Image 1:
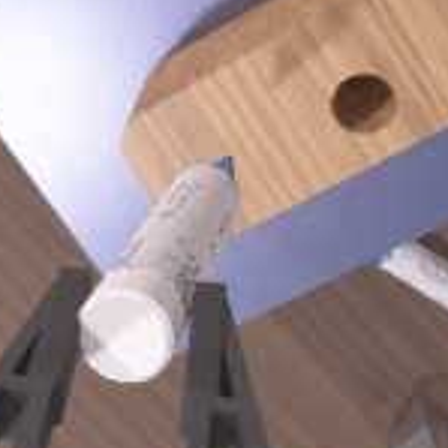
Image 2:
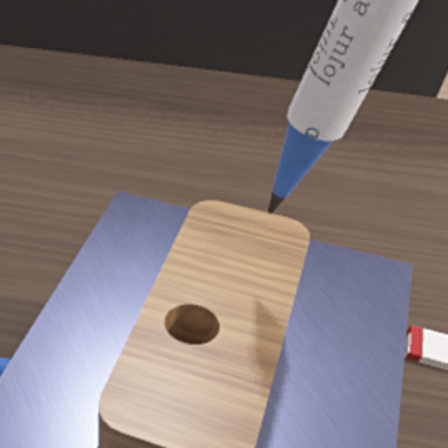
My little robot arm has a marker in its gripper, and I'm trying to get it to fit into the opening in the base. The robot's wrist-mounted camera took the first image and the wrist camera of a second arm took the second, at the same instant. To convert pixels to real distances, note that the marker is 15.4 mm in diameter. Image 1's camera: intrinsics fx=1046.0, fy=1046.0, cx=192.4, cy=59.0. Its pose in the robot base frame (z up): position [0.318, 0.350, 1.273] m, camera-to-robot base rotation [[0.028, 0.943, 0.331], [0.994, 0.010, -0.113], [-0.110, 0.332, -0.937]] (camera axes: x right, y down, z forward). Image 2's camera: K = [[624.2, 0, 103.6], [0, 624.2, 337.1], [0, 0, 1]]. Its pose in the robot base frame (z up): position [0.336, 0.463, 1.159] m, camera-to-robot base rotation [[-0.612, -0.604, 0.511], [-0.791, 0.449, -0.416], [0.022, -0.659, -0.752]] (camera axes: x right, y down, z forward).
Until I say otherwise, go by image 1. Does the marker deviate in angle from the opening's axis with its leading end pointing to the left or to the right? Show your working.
Leading end at (229, 158)
50 mm back along its center line: (186, 232)
If it were straight, that would be at (210, 267)
The difference has a component of 24.6 px to the left
At about 5.16 px/mm, that's 24.6 / 5.16 = 4.8 mm
Its tail end leans asin(4.8 / 50) = 6° that way, so its leading end points to the right
Final answer: Right

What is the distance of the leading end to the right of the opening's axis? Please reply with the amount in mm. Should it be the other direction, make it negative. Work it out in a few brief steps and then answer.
Leading end at (229, 158), opening at (363, 104)
Gap along the axis ≈ 23.0 mm
Pushed straight in, it lands at (236, 121)
Its miss has a component of 126.3 px to the left
Scale that way ≈ 3.92 px/mm
Offset = 126.3 / 3.92 = 32.2 mm
Final answer: -32.2

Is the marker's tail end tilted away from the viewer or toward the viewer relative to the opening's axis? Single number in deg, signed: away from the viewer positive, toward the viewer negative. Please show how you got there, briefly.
Leading end at (229, 158)
50 mm back along its center line: (186, 232)
If it were straight, that would be at (210, 267)
The difference has a component of 31.6 px toward the viewer
At about 4.57 px/mm, that's 31.6 / 4.57 = 6.9 mm
Its tail end leans asin(6.9 / 50) = 8° that way, so its leading end points away from the viewer
Final answer: -8

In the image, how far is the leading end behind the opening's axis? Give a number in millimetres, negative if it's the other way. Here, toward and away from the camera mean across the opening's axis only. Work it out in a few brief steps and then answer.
Image 1: leading end at (229, 158), opening at (363, 104)
Image 2: leading end at (269, 212), opening at (192, 323)
Let g be the gap along the axis, d the offset away from image 1's camera, and s the offset to the right in image 1
s ≈ -32.2 mm
In image 1 it looks 9.5 mm out along the axis: 0.37 g + 0.92 d + 0.15 s = 9.5
In image 2 it looks 36.5 mm out along the axis: 0.69 g + 0.48 d - 0.55 s = 36.5
Solving: g = 22.8 mm, d = 6.4 mm
Final answer: +6.4
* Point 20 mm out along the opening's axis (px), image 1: (367, 135)
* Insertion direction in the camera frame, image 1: [0.11, -0.33, 0.94]
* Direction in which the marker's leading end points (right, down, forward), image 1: [0.20, -0.19, 0.96]
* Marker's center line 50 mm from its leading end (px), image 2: (352, 49)
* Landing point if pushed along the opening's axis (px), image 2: (254, 270)

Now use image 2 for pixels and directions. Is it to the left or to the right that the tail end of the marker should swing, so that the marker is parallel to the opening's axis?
Left

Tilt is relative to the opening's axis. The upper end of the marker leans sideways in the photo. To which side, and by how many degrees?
Right, 10°
